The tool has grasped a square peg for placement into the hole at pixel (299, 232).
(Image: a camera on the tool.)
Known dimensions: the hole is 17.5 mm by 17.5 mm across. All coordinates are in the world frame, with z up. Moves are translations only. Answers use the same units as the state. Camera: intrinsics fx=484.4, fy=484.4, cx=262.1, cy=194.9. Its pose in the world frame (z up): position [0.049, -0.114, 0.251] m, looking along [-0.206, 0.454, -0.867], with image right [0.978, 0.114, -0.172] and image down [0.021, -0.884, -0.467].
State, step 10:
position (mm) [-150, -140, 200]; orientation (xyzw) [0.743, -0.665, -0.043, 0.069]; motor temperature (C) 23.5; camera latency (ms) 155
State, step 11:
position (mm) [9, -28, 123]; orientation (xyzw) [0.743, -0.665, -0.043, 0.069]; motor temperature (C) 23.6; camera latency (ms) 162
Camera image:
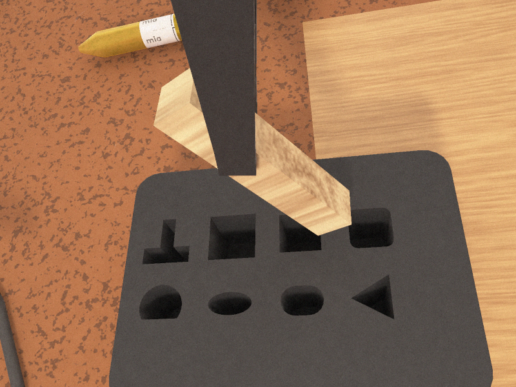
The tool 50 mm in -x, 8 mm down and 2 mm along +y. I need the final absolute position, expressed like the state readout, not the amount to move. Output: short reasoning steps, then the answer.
Now at [9, -28, 123]
Move by [-50, 2, -8]
x: 9 - 50 = -41
y: -28 + 2 = -26
z: 123 - 8 = 115
=> [-41, -26, 115]
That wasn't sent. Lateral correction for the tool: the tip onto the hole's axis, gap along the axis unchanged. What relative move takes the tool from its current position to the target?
[-15, -3, 0]
